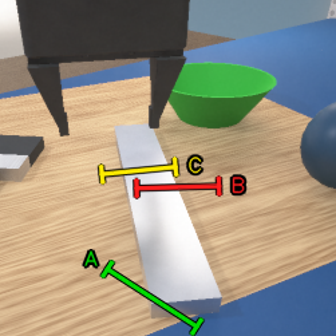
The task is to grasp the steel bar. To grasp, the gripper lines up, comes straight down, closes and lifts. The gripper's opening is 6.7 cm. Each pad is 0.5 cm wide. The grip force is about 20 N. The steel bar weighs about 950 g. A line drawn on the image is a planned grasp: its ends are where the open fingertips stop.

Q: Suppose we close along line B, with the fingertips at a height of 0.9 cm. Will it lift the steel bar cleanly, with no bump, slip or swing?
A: No.
